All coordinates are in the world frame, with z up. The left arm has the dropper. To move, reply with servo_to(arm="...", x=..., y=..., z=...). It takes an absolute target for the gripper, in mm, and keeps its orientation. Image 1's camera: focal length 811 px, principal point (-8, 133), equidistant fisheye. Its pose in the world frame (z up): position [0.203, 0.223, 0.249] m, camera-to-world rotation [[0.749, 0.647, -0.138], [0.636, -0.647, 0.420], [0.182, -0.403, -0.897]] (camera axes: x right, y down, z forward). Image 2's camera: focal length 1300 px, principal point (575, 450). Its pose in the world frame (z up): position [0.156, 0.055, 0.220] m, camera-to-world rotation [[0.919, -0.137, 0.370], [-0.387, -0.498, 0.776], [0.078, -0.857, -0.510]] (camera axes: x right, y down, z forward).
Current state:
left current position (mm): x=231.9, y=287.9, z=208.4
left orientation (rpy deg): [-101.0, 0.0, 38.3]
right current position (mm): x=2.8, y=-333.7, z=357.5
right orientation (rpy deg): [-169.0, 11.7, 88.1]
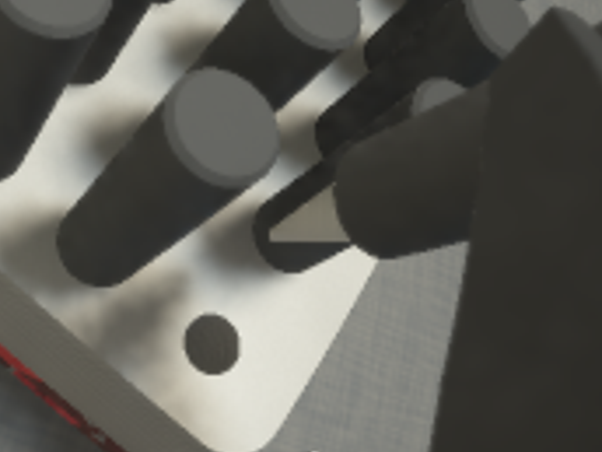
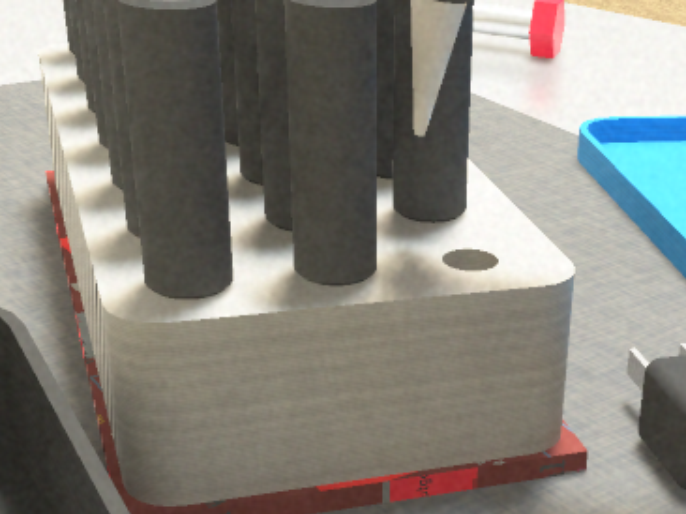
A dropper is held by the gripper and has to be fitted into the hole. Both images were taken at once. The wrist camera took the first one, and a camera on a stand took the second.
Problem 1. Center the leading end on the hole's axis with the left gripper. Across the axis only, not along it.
servo_to(arm="left", x=239.3, y=276.7, z=208.4)
